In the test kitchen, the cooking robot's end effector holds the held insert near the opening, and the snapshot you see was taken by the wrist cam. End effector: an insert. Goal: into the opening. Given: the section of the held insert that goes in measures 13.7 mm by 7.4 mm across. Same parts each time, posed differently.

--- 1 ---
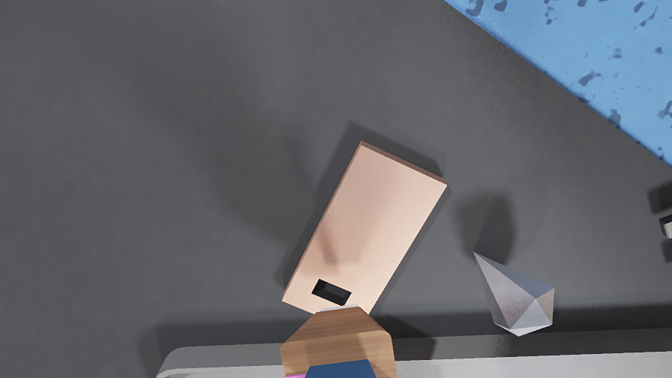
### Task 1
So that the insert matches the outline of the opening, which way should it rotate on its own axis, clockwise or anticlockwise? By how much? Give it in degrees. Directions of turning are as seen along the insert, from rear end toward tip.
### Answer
34° clockwise
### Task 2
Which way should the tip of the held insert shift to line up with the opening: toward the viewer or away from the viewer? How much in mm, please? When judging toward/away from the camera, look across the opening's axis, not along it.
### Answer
0.2 mm toward
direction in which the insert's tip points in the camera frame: [0.01, -0.38, 0.92]

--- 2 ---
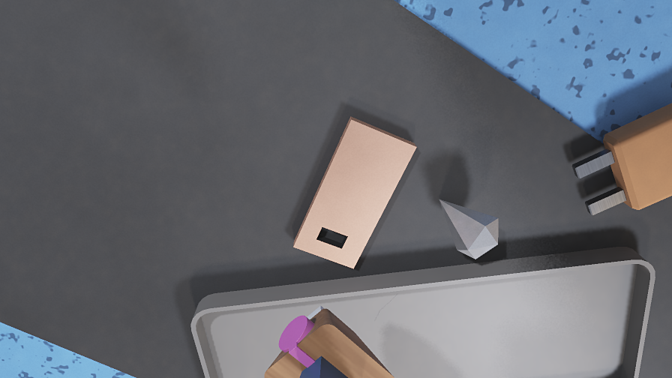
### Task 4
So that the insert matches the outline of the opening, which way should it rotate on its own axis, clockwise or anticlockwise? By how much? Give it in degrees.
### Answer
24° anticlockwise
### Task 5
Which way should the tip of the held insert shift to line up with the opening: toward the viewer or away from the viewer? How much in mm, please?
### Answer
2.4 mm away
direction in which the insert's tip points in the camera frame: [-0.08, -0.36, 0.93]

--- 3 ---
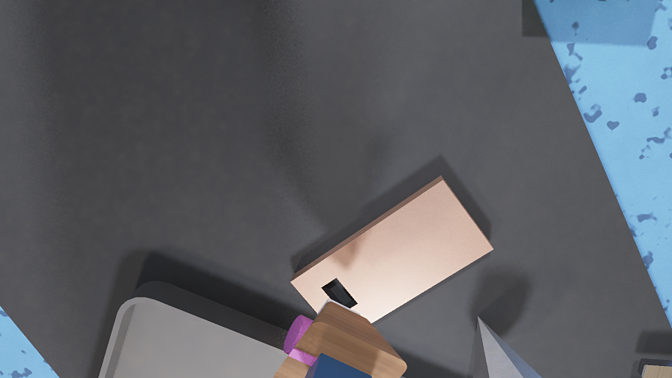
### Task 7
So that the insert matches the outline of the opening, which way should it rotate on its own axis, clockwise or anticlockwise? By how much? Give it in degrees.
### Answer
21° clockwise
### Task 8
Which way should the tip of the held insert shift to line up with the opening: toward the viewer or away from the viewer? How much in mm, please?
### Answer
1.8 mm away
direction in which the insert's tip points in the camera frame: [0.00, -0.41, 0.91]

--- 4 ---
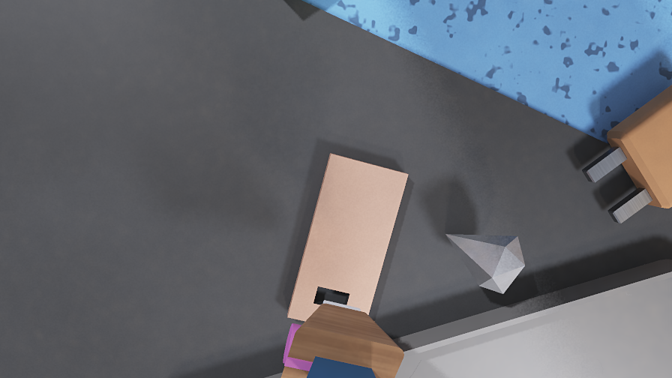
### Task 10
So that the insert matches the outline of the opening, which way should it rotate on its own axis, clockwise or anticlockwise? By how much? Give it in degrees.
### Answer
0°
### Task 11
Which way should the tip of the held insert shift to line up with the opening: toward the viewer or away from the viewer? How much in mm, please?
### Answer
4.8 mm away
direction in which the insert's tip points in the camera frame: [0.00, -0.41, 0.91]

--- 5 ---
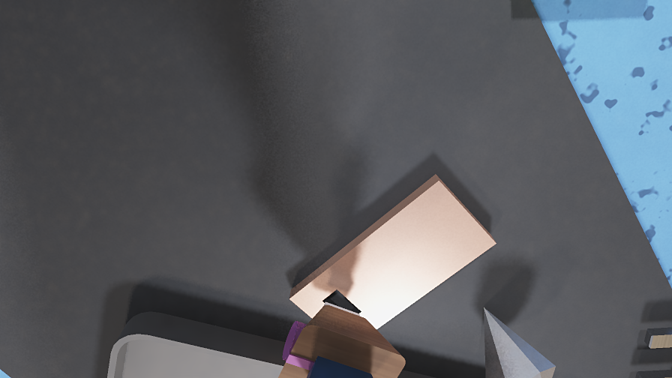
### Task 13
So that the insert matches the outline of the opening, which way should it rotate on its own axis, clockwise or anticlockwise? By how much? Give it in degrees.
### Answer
24° clockwise
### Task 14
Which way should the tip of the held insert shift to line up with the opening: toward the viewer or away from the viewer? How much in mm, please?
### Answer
1.3 mm away
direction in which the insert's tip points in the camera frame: [0.00, -0.39, 0.92]

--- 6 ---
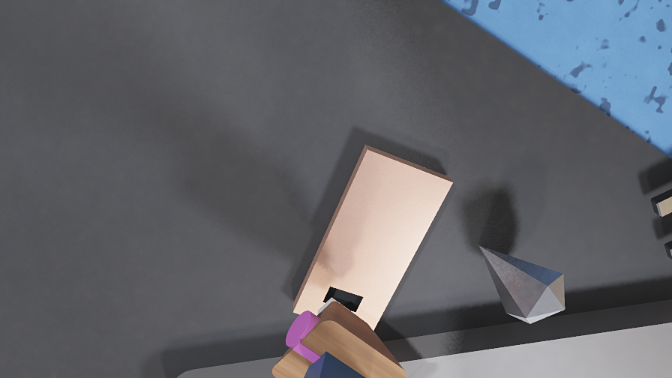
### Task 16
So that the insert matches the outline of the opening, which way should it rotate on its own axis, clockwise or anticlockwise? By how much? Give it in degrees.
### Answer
19° anticlockwise
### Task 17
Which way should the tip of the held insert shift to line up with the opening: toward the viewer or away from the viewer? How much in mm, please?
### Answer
1.9 mm away
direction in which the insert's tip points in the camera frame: [0.00, -0.41, 0.91]

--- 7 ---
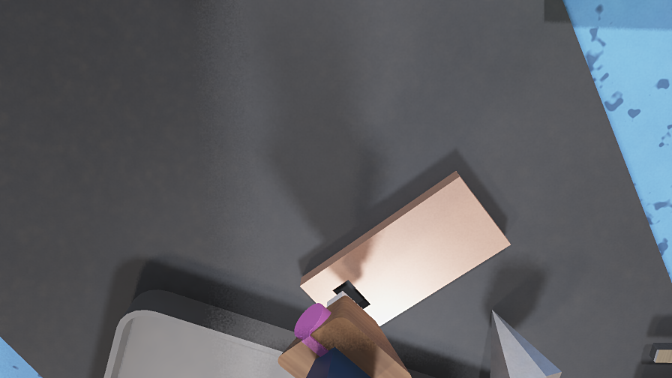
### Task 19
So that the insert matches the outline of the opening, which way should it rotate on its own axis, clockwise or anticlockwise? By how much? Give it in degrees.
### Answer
4° clockwise
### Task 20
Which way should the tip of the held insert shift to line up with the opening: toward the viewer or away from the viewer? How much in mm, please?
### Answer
1.9 mm away
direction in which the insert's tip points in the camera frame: [0.05, -0.45, 0.89]
